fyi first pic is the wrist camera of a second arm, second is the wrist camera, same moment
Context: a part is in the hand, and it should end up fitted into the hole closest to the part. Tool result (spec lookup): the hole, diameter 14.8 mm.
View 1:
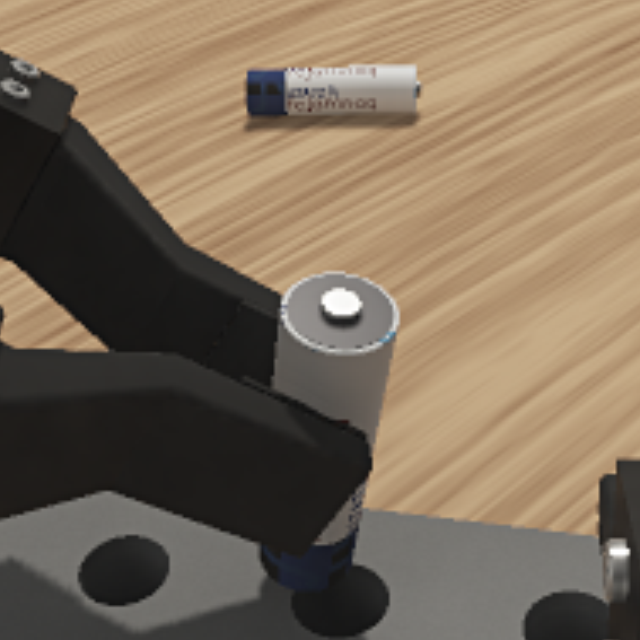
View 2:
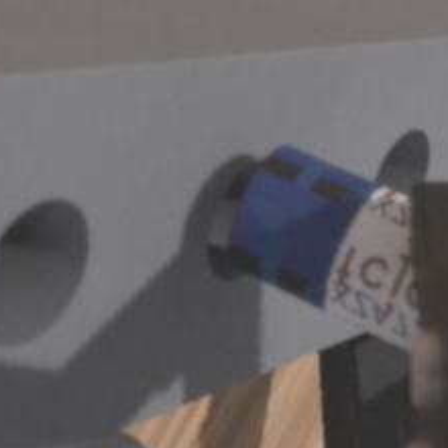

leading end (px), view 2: (258, 204)
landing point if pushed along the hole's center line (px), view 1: (308, 573)
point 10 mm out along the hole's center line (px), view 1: (335, 554)

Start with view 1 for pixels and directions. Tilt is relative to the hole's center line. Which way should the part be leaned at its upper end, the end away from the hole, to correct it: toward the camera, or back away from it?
Back away from it

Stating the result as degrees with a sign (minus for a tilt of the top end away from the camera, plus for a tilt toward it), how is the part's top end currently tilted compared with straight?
+8°
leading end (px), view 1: (305, 553)
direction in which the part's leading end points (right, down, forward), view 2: [-0.87, -0.39, 0.32]
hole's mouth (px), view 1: (340, 599)
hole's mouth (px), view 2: (249, 219)
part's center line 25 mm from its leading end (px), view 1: (320, 446)
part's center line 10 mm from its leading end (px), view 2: (341, 243)

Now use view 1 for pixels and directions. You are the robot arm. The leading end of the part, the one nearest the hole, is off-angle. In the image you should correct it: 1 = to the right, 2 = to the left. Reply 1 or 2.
1

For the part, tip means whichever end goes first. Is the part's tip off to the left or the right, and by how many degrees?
The left, 9°
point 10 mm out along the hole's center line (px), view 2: (322, 252)
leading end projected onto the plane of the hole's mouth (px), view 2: (226, 190)

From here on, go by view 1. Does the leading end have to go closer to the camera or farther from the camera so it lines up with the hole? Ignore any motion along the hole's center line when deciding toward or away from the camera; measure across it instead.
closer

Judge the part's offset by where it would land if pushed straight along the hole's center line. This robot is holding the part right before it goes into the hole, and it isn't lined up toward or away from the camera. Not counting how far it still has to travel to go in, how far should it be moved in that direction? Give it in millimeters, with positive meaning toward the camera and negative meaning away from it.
+6.0 mm
